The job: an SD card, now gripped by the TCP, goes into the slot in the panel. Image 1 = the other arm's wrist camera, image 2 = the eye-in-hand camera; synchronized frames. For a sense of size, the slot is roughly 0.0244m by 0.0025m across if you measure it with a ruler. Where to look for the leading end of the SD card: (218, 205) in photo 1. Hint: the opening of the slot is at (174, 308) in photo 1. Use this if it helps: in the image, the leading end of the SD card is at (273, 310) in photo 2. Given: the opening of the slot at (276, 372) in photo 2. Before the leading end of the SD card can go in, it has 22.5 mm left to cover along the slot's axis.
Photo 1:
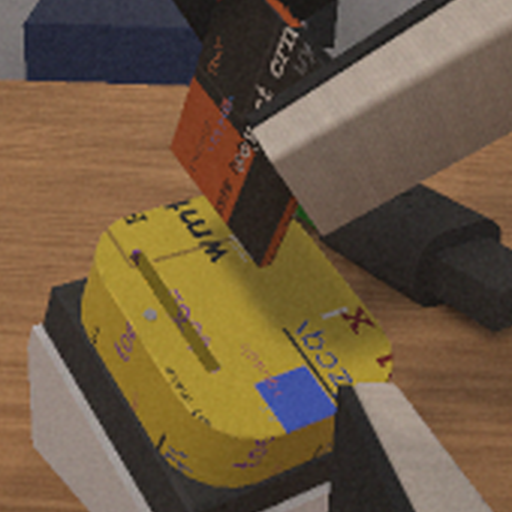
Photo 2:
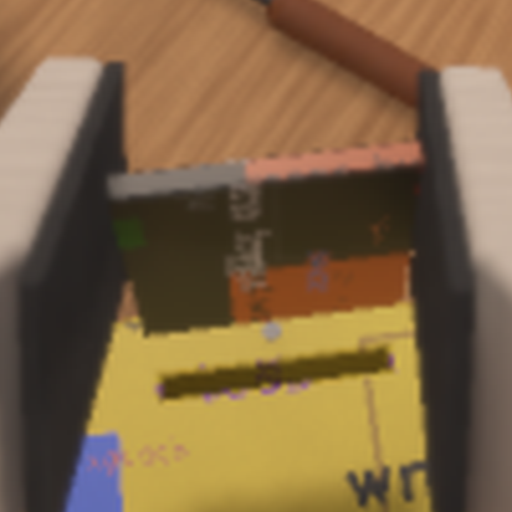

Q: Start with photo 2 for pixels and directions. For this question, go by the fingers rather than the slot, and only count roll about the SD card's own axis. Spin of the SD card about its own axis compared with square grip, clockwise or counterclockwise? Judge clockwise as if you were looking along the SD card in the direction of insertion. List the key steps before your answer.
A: Across its leading end, its midline runs from (144, 326) to (400, 294)
Square in the fingers, that would run from (144, 308) to (401, 312)
So it's rolled about 8° counterclockwise
=> Counterclockwise
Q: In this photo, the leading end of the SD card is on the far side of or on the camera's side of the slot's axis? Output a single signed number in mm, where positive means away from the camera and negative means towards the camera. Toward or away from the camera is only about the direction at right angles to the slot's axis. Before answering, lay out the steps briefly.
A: Photo 2: leading end at (273, 310), slot at (276, 372)
Photo 1: leading end at (218, 205), slot at (174, 308)
Let g be the gap along the axis, d the offset away from photo 2's camera, and s the offset to the right in photo 2
s ≈ 0.0 mm
In photo 2 it looks 5.5 mm out along the axis: 0.29 g + 0.96 d = 5.5
In photo 1 it looks 15.5 mm out along the axis: 0.67 g - 0.51 d + 0.54 s = 15.5
Solving: g = 22.4 mm, d = -1.0 mm
=> -1.0
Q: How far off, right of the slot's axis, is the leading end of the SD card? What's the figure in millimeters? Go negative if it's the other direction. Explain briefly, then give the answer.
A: Leading end at (273, 310), slot at (276, 372)
Gap along the axis ≈ 22.5 mm
Pushed straight in, it lands at (276, 382)
Its miss has a component of 0.4 px right
Scale that way ≈ 9.46 px/mm
Offset = 0.4 / 9.46 = 0.0 mm
=> 0.0
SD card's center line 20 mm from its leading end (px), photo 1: (260, 96)
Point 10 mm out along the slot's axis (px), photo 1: (190, 265)
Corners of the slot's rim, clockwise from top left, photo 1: (129, 253), (142, 249), (222, 366), (208, 371)
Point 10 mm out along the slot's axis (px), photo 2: (274, 342)
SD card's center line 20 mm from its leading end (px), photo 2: (269, 229)
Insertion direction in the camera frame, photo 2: [-0.03, 0.57, 0.82]
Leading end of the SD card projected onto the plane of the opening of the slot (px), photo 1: (180, 306)
